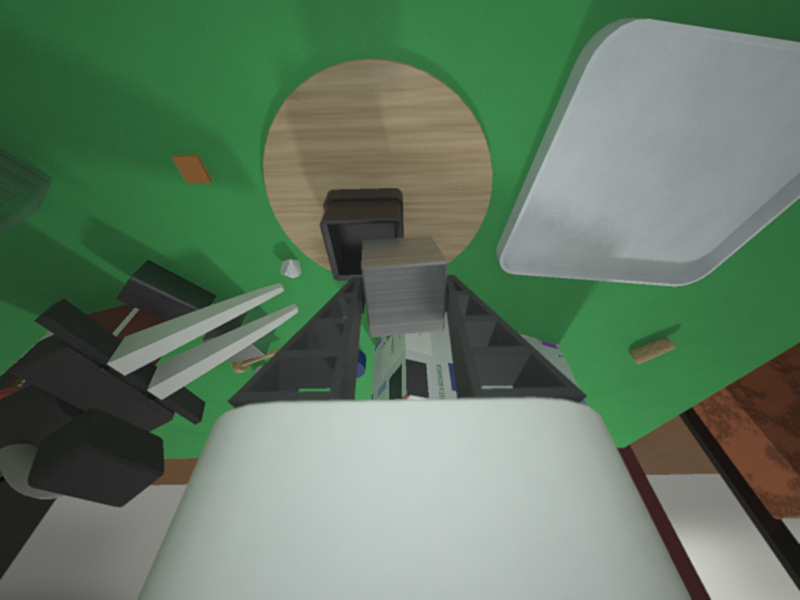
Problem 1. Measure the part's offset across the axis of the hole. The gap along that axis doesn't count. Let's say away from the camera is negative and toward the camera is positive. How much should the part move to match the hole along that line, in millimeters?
-3.4 mm
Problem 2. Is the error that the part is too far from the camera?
No
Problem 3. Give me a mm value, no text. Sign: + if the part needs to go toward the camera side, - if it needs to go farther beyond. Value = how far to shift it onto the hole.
-3.4
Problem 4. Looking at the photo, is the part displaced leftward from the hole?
No
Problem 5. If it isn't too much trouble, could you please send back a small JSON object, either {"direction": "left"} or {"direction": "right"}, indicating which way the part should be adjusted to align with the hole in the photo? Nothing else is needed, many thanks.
{"direction": "left"}
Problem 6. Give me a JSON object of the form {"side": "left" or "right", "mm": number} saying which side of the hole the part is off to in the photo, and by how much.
{"side": "right", "mm": 22.0}
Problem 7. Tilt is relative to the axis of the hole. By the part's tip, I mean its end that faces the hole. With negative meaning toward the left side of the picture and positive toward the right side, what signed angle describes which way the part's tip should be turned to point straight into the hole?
+3.8°
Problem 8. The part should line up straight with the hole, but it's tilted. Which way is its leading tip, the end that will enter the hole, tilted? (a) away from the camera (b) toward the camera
a
